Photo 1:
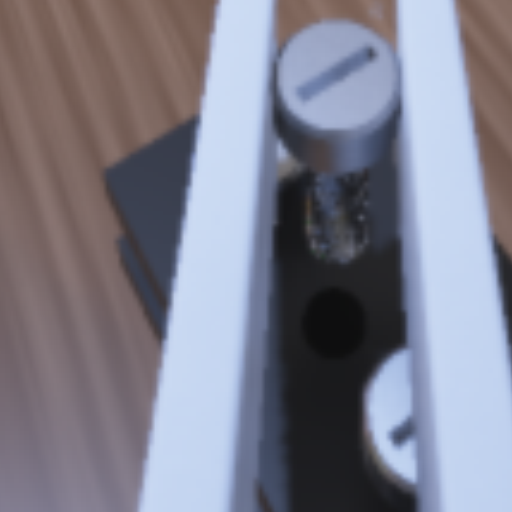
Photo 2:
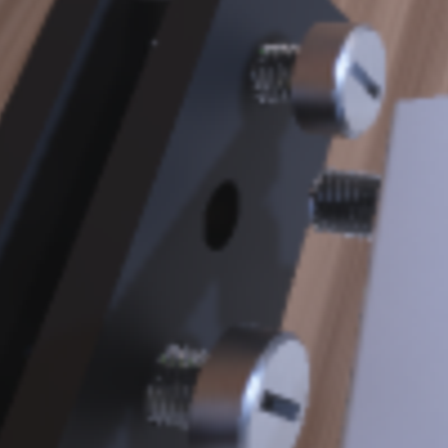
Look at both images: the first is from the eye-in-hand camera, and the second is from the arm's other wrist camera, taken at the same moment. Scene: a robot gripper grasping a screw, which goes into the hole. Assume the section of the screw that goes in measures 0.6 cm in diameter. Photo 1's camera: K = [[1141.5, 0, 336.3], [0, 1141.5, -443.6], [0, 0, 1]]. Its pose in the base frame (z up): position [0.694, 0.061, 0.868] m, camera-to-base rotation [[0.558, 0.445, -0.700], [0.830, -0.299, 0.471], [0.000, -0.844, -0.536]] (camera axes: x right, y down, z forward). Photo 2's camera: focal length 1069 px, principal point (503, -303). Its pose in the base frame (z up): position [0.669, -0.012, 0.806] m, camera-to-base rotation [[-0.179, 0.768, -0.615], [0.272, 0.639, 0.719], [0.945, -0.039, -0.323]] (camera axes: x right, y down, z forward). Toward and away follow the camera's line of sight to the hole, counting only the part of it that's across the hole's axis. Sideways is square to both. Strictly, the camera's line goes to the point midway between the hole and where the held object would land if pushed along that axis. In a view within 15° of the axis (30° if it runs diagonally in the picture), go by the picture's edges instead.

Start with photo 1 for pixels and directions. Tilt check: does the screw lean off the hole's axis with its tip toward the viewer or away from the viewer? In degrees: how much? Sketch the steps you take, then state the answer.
Tip at (336, 233)
20 mm back along its center line: (336, 114)
If it were straight, that would be at (336, 114)
The difference has a component of 0.0 px away from the viewer
At about 10.68 px/mm, that's 0.0 / 10.68 = 0.0 mm
Its rear end leans asin(0.0 / 20) = 0° that way
=> 0°
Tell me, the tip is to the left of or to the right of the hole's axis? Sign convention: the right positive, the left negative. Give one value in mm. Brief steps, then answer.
Tip at (336, 233), hole at (334, 322)
Gap along the axis ≈ 9.1 mm
Pushed straight in, it lands at (336, 280)
Its miss has a component of 2.5 px to the right
Scale that way ≈ 9.9 px/mm
Offset = 2.5 / 9.9 = 0.3 mm
=> +0.3
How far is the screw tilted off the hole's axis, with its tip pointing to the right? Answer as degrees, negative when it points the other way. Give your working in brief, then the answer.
Tip at (336, 233)
20 mm back along its center line: (336, 114)
If it were straight, that would be at (336, 114)
The difference has a component of 0.0 px to the left
At about 11.26 px/mm, that's 0.0 / 11.26 = 0.0 mm
Its rear end leans asin(0.0 / 20) = 0° that way
=> 0
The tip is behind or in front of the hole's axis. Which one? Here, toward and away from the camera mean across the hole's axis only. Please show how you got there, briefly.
Photo 1: tip at (336, 233), hole at (334, 322)
Photo 2: tip at (321, 199), hole at (221, 215)
Let g be the gap along the axis, d the offset away from photo 1's camera, and s the offset to the right in photo 1
s ≈ 0.3 mm
In photo 1 it looks 7.3 mm out along the axis: 0.4 g + 0.92 d = 7.3
In photo 2 it looks 9.4 mm out along the axis: 0.86 g + 0.37 d + 0.36 s = 9.4
Solving: g = 9.1 mm, d = 4.0 mm
=> behind
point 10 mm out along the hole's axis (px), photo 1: (334, 271)
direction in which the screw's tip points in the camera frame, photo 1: [0.00, 0.84, 0.54]
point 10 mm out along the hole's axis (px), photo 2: (310, 227)
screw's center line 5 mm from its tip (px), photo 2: (366, 205)
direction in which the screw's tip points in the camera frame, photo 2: [-0.95, 0.04, 0.32]
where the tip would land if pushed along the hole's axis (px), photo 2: (243, 189)
